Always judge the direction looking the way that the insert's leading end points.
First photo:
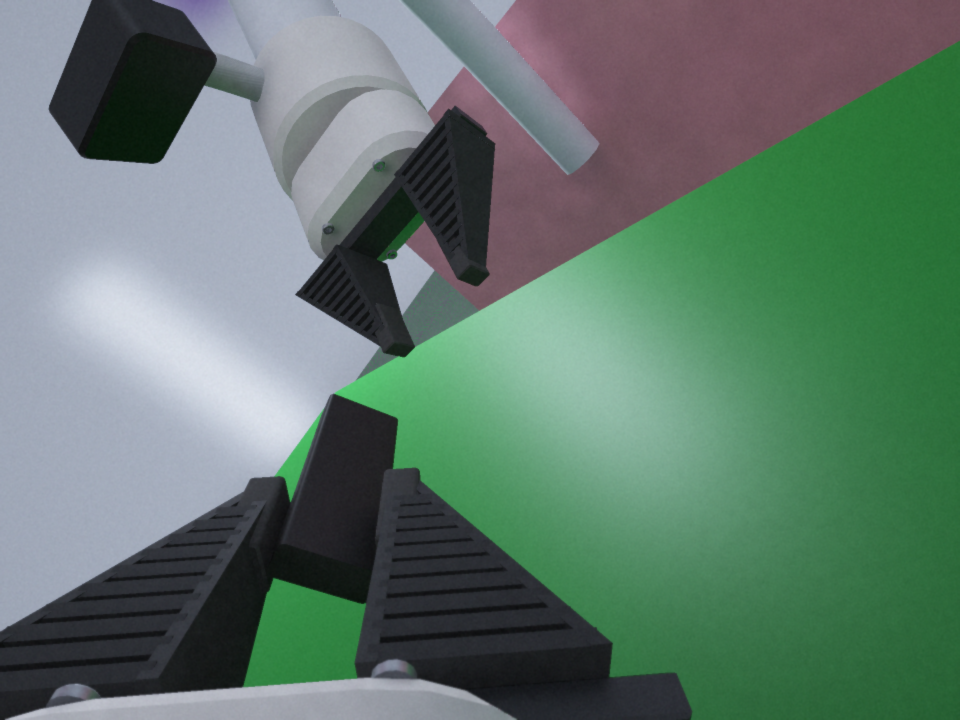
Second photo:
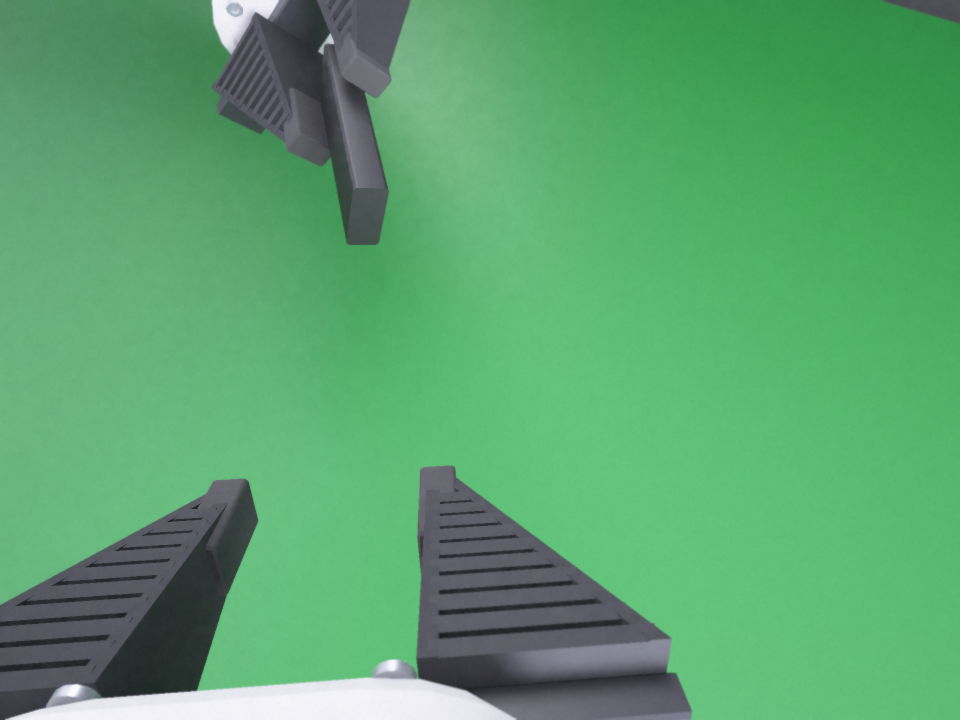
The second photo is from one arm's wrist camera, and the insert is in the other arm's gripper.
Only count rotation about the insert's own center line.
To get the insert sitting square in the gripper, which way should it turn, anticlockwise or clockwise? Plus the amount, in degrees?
anticlockwise, 28.6°

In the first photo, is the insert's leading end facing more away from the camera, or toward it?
away

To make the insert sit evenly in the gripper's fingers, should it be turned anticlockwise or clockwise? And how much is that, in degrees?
anticlockwise, 28.6°
